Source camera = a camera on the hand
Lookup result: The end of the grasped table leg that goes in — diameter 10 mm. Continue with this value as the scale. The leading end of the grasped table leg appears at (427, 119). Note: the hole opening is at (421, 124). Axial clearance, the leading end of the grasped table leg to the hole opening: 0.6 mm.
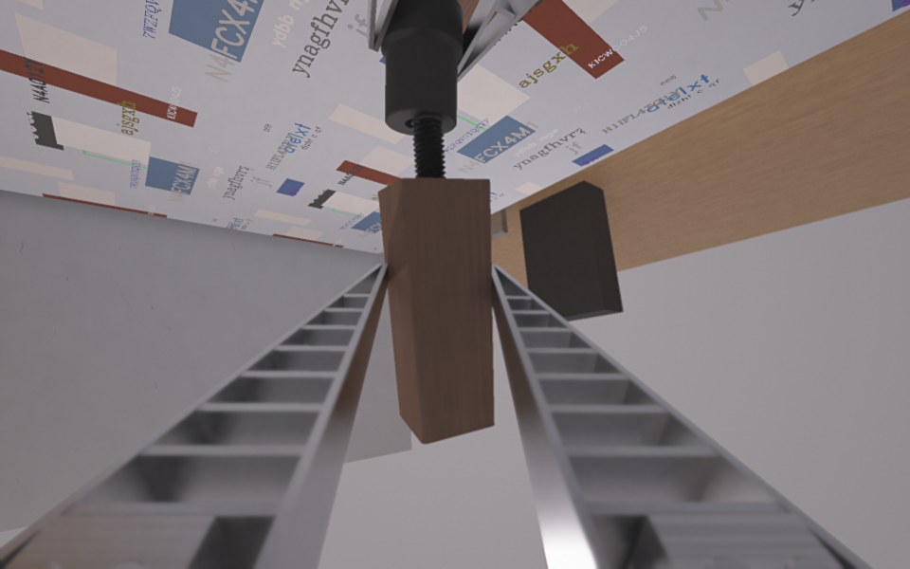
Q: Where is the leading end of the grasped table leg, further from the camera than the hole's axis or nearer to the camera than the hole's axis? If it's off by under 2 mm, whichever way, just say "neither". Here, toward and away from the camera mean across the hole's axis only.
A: nearer
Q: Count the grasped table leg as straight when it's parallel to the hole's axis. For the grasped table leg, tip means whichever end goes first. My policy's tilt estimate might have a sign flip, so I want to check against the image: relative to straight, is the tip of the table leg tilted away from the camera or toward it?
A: The tip is tilted toward the camera.
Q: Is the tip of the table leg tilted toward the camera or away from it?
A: toward
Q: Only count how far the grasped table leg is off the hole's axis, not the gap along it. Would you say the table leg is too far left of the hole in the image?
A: No
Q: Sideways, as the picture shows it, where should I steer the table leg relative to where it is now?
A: Further left
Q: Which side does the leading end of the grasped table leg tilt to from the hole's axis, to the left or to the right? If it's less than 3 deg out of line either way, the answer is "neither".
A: left
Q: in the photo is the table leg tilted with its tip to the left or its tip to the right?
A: left
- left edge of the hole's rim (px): (404, 123)
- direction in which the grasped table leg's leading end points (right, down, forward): [-0.06, -0.99, -0.11]
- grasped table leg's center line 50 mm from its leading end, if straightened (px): (425, 282)
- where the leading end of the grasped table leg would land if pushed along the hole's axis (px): (427, 117)
